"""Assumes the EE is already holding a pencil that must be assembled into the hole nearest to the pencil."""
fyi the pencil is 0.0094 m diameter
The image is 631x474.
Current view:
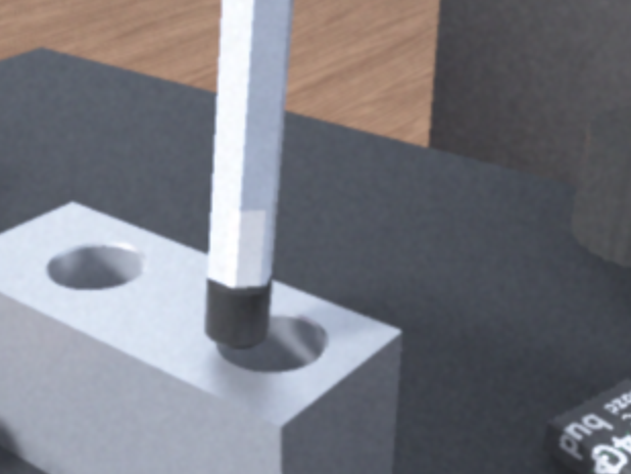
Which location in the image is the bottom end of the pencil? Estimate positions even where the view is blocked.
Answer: (235, 337)
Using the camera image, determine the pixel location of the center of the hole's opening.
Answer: (272, 340)
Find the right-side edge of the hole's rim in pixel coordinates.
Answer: (325, 339)
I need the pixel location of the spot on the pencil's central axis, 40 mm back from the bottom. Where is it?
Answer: (255, 54)
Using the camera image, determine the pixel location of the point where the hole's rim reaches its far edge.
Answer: (271, 312)
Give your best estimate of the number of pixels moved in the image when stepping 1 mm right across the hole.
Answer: 6.7
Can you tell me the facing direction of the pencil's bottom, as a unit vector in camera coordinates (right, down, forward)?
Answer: [-0.10, 0.88, 0.46]
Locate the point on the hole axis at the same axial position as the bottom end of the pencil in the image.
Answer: (272, 330)
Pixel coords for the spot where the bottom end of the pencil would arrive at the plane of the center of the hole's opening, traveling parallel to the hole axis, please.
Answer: (236, 347)
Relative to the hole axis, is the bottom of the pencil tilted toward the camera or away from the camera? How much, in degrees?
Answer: toward, 7°
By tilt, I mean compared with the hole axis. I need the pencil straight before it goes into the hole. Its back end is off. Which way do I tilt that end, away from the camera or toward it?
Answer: Toward the camera.
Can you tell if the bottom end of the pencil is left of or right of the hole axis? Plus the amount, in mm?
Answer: left, 5.4 mm
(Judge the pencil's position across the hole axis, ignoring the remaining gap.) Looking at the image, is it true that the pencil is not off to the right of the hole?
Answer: Yes
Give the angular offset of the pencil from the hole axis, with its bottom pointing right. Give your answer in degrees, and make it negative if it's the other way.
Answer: -6
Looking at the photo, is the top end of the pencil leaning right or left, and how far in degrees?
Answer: Right, 6°
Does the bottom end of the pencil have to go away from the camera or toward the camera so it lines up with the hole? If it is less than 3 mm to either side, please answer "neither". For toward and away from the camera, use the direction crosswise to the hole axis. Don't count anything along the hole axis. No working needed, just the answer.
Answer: neither
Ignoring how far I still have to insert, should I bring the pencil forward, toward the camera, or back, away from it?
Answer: I should bring it back.
